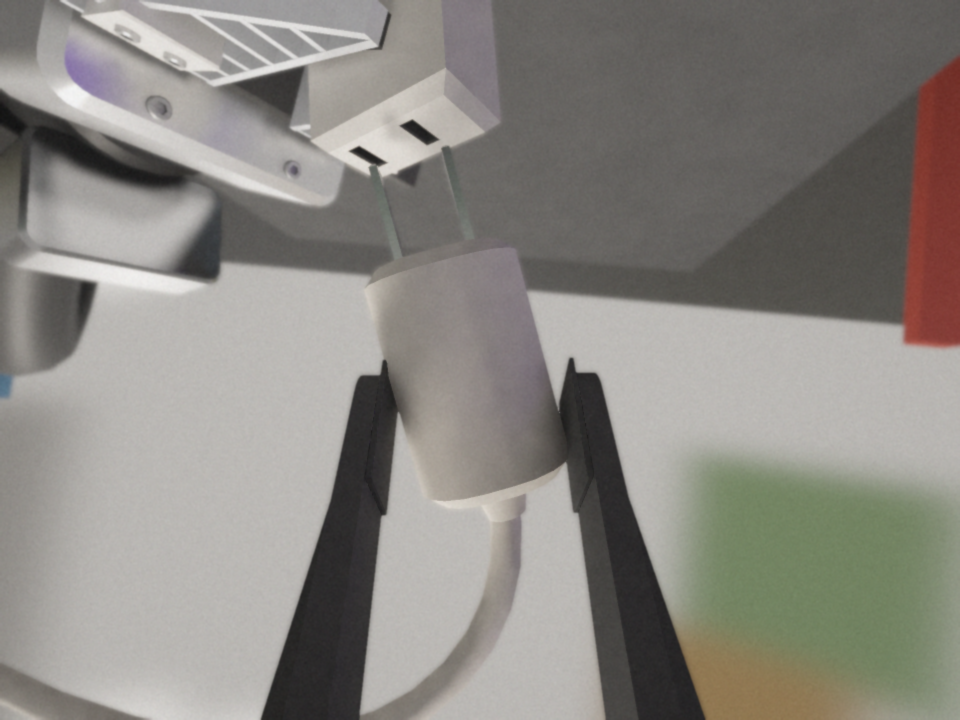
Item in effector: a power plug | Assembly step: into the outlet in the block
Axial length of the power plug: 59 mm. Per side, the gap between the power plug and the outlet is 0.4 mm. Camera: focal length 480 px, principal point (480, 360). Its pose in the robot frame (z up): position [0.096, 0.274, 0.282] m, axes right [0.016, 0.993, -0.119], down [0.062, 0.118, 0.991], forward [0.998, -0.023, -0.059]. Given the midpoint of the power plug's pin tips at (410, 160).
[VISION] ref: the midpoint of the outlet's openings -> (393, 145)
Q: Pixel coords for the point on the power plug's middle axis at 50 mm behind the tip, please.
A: (485, 433)

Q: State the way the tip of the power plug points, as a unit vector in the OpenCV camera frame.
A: [-0.26, -0.96, -0.06]

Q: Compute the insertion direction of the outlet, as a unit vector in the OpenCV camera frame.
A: [-0.07, -0.99, 0.12]

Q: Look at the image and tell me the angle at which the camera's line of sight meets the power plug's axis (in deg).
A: 70°

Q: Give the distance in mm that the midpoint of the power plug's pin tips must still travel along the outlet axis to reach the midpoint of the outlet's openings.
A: 6.0 mm

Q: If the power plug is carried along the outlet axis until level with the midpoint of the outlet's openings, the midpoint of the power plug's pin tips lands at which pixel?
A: (408, 129)

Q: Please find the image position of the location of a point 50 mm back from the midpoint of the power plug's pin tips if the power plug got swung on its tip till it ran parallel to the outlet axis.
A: (426, 450)

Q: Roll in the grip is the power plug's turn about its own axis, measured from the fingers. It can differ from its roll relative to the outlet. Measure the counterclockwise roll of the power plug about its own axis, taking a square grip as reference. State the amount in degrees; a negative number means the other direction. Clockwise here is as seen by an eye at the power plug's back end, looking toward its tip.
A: -2

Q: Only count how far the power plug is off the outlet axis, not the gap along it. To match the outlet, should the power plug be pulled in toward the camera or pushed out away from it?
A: Pushed out

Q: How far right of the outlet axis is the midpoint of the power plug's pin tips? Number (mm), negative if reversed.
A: 2.9

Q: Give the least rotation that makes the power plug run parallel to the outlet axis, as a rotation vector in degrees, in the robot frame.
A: [11, -10, 3]

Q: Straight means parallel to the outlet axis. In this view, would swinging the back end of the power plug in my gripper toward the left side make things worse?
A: No

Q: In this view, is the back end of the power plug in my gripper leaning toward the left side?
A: No

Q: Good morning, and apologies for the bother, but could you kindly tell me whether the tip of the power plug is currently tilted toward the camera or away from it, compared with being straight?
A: Toward

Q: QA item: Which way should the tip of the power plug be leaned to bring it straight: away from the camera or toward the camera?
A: The tip should be leaned 8° away from the camera.

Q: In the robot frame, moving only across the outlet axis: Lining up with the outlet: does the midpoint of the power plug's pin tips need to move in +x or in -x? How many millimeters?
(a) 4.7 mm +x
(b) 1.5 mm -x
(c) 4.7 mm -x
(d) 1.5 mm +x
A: a

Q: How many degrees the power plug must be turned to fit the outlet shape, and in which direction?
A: 32° counterclockwise

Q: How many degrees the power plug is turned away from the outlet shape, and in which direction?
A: 32° clockwise

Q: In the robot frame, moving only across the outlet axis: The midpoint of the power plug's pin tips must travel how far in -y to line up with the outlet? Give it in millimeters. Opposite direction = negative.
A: 3.5

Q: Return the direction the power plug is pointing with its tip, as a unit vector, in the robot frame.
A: [-0.12, -0.37, -0.92]

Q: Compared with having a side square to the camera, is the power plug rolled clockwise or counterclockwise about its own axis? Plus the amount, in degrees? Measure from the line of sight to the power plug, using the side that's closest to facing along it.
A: counterclockwise, 1°
